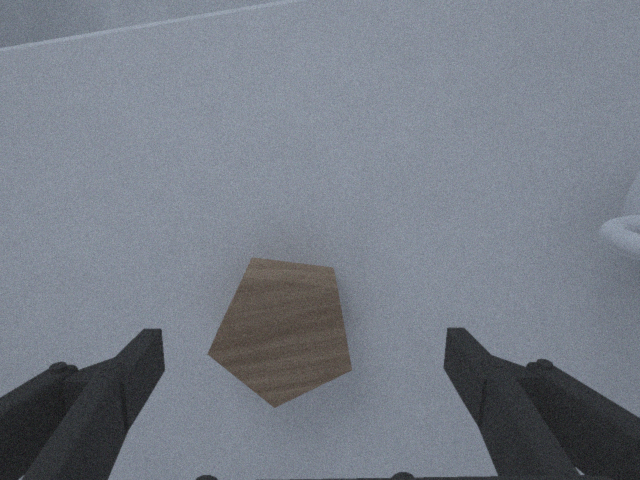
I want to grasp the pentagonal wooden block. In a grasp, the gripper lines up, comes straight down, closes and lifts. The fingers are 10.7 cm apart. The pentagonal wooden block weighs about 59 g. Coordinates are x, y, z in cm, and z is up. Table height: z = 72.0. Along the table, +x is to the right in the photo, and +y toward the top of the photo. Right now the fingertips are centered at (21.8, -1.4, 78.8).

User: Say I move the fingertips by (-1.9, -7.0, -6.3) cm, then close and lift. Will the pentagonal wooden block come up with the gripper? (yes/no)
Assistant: no

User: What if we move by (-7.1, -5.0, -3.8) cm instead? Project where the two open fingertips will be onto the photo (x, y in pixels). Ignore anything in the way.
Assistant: (49, 405) and (270, 403)

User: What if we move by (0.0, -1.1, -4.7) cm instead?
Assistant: (196, 322) and (414, 322)

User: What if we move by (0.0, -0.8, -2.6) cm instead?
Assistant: (184, 336) and (425, 335)
